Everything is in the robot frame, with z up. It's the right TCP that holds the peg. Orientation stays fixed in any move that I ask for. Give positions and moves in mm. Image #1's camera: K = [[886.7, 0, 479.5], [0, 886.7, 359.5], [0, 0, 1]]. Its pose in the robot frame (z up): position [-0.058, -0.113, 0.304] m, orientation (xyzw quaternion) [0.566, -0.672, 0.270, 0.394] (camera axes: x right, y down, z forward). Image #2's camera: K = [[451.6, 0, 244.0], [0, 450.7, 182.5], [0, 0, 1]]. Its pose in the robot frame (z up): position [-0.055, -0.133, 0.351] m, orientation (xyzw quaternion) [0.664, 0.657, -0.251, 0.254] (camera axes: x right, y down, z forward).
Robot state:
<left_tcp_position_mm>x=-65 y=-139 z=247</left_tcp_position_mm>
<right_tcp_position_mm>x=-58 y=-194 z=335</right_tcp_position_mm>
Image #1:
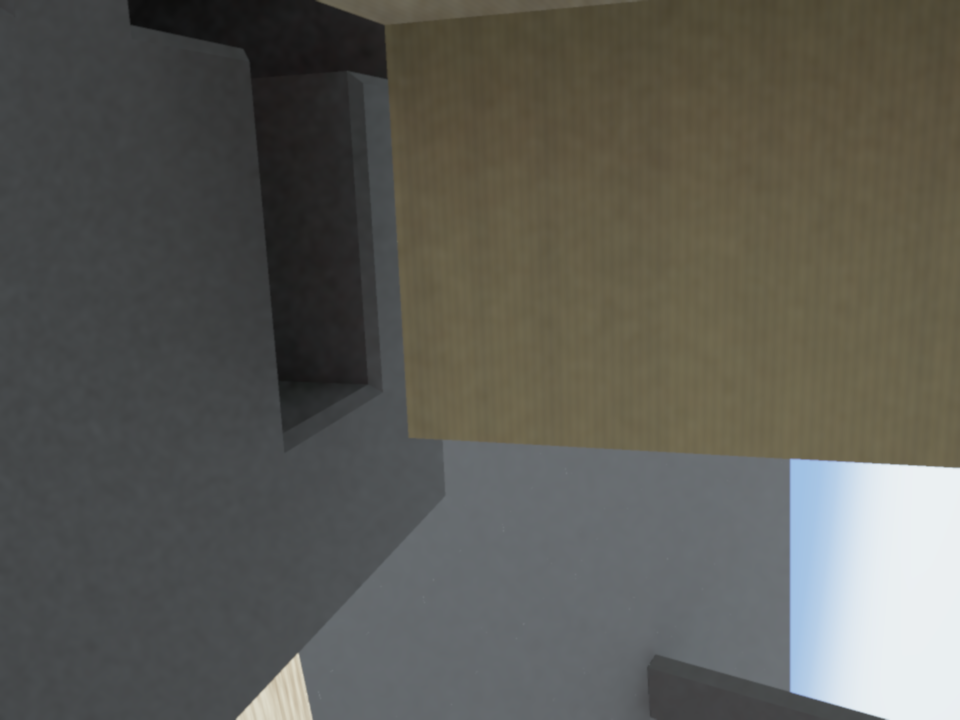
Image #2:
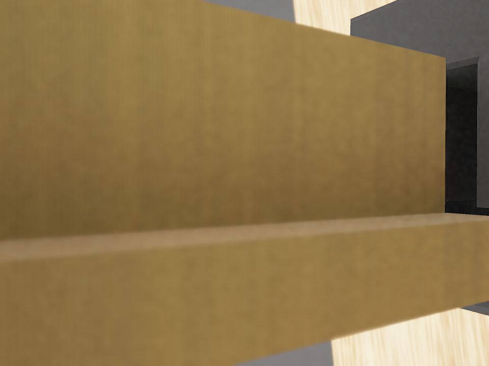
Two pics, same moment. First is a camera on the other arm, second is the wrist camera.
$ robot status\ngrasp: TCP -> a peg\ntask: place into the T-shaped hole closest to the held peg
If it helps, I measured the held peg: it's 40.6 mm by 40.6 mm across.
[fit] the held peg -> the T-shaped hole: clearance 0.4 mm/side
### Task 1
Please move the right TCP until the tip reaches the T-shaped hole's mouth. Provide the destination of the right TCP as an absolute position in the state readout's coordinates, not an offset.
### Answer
x=-58 y=-192 z=325
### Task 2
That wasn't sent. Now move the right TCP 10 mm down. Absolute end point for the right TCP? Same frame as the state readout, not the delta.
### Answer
x=-58 y=-194 z=325
